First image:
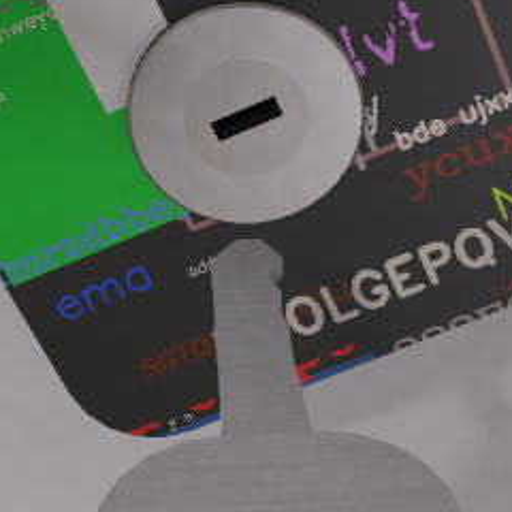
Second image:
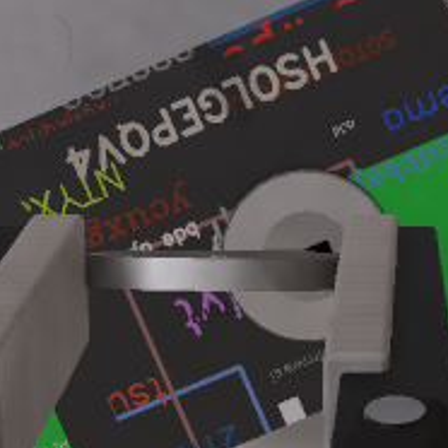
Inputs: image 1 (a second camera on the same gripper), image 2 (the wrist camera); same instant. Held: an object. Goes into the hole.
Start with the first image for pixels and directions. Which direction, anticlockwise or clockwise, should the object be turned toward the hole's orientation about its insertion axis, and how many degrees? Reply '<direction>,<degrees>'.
anticlockwise,24
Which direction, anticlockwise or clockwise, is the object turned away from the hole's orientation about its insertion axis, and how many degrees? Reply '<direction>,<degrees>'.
clockwise,24
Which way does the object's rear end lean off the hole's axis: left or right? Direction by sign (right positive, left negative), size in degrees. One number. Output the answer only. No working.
2
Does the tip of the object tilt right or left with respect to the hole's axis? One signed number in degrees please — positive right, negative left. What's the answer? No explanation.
-2
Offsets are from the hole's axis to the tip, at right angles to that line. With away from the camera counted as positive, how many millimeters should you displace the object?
-4.3 mm
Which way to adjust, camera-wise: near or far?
Near.
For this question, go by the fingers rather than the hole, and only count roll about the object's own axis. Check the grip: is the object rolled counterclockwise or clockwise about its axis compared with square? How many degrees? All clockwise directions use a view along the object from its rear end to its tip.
clockwise, 1 deg
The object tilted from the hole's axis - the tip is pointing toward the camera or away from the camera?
toward
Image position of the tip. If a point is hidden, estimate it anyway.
(248, 248)
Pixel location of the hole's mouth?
(246, 118)
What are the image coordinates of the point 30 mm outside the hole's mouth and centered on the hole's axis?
(252, 247)
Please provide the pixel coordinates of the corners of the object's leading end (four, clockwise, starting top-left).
(236, 239), (259, 238), (259, 257), (236, 258)
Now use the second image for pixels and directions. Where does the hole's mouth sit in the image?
(307, 256)
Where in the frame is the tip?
(288, 257)
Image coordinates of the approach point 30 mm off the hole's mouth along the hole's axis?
(278, 304)
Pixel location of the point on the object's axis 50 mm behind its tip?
(203, 273)
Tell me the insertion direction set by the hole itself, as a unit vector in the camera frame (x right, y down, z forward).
[0.04, -0.04, 1.00]
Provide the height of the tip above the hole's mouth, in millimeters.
21.8 mm
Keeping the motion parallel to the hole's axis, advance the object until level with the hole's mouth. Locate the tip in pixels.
(309, 227)
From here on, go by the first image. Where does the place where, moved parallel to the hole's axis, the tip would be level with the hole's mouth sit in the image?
(244, 156)
